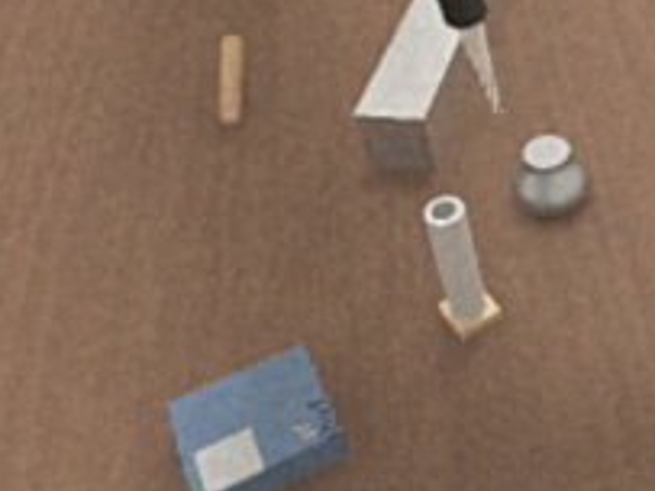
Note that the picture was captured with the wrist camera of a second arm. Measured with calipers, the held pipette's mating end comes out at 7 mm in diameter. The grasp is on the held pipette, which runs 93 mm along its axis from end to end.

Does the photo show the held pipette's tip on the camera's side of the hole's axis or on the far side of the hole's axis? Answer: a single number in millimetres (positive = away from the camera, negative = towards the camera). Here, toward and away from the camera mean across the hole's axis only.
10.7

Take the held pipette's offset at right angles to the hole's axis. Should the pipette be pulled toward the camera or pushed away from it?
pulled

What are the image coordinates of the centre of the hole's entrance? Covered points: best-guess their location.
(443, 210)

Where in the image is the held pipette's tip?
(498, 112)

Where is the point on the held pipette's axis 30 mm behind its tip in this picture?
(469, 25)

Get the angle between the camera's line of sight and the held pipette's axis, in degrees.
51°

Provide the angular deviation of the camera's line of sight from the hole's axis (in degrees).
45°

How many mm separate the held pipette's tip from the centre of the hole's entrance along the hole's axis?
21.5 mm

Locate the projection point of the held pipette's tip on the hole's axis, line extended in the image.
(429, 153)

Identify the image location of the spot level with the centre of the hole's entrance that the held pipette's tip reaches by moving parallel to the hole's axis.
(509, 168)

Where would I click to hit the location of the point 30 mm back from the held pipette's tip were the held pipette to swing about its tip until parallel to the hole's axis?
(481, 23)
